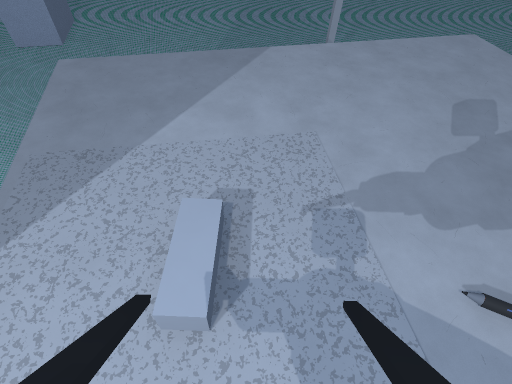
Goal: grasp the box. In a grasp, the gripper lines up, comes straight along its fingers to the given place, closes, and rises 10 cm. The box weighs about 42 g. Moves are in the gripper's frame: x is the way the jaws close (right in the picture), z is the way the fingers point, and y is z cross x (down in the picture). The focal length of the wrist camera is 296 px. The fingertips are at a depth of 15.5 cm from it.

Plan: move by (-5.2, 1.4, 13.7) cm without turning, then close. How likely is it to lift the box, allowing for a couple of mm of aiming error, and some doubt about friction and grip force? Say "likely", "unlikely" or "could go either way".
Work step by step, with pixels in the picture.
Open fingertips: (145, 252) and (247, 255)
Their height above the table: 0.8 cm
Way in: clear.
The fingers overlap it by 3.9 cm from their tips.
Width at the pads: 4.1 cm
Once gripped, the pads press on it head-on.
Weight: about 42 g
Center of mass: (194, 258)
The pads can hold that.
Answer: likely

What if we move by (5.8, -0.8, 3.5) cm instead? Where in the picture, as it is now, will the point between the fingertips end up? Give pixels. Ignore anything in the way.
(339, 268)

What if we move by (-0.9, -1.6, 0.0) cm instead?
(231, 269)

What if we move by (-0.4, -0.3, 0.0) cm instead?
(239, 295)

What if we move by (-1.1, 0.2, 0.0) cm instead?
(225, 303)

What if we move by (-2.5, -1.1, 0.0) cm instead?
(199, 278)

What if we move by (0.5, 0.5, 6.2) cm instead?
(254, 271)

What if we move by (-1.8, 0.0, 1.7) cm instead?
(217, 287)

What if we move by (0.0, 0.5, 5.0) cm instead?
(248, 277)
